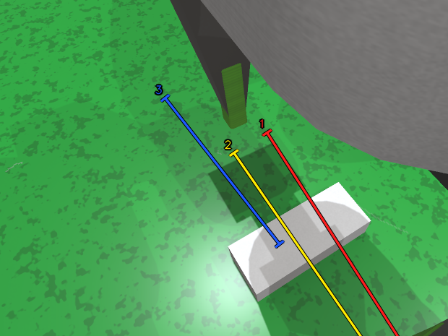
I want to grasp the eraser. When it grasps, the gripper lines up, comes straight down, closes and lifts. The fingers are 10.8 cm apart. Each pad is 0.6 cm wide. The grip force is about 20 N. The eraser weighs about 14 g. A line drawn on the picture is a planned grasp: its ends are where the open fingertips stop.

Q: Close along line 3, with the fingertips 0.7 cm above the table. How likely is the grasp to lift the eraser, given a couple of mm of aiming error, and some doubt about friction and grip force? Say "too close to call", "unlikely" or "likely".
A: unlikely
